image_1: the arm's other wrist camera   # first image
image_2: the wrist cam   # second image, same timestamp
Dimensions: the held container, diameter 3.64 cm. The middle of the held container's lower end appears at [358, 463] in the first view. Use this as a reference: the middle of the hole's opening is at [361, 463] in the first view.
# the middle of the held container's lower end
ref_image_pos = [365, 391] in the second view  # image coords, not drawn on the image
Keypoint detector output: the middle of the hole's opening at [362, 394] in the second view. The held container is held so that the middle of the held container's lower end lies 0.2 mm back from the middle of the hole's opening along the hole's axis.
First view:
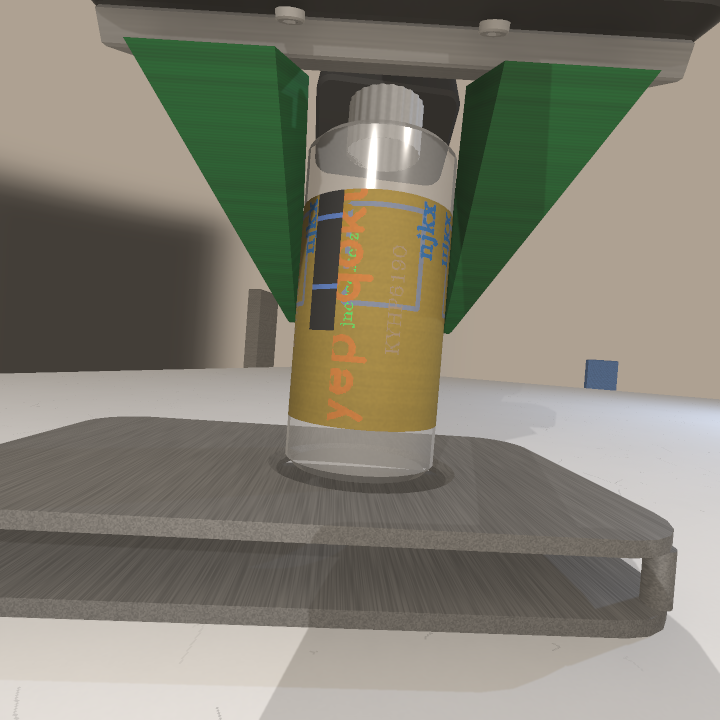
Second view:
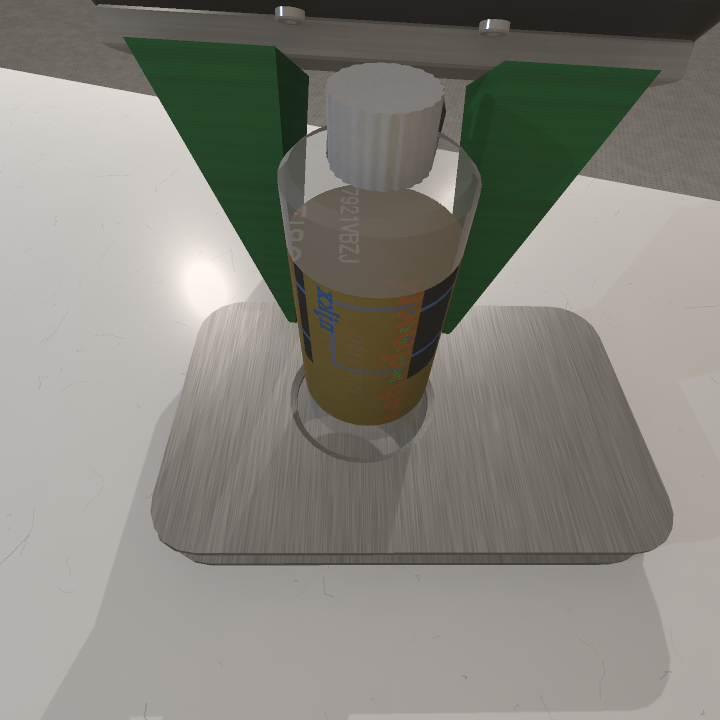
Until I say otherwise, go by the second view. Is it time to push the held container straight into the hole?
Yes. It's lined up and straight, so guide it straight in.
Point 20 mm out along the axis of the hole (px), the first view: [367, 384]
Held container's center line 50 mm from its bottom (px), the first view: [374, 262]
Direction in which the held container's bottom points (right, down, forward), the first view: [-0.08, 1.00, 0.01]
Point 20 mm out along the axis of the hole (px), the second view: [365, 357]
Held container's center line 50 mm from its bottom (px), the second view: [372, 274]
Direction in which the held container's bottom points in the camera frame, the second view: [-0.02, 0.59, 0.81]
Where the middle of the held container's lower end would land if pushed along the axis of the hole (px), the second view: [365, 391]
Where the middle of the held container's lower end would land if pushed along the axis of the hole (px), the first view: [358, 464]

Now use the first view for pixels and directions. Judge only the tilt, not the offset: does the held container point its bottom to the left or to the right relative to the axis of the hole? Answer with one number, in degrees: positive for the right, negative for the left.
-0.3
